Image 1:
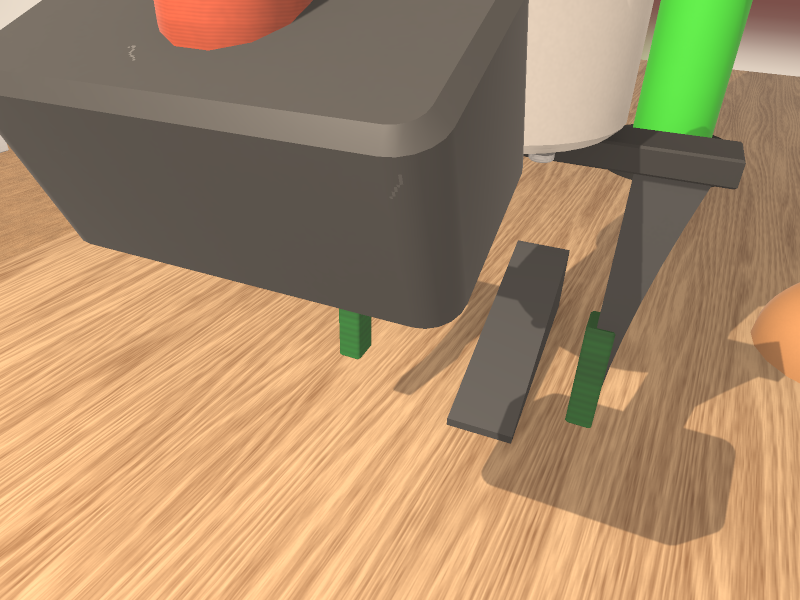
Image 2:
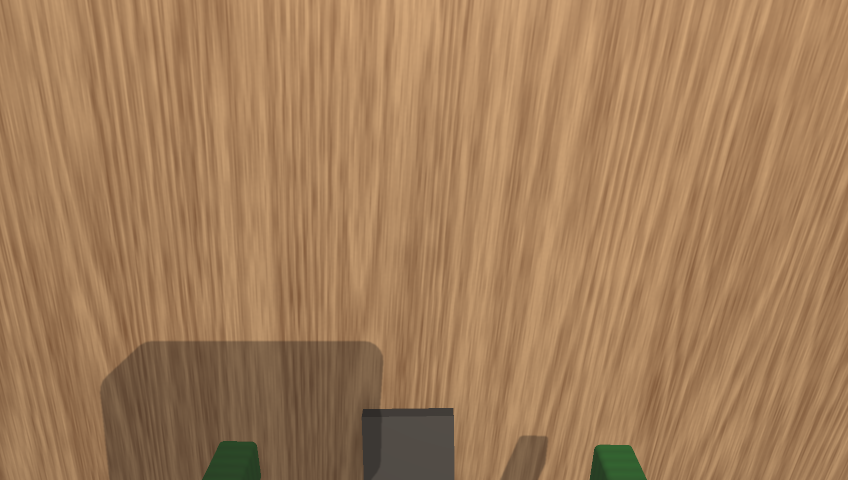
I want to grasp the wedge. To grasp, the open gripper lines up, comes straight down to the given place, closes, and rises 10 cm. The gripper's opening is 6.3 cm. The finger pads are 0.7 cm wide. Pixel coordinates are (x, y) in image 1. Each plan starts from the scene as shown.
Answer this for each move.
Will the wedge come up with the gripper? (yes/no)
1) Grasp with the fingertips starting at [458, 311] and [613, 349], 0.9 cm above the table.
yes
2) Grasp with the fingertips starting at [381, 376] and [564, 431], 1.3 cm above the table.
no
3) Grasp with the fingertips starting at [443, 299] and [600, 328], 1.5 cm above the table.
yes
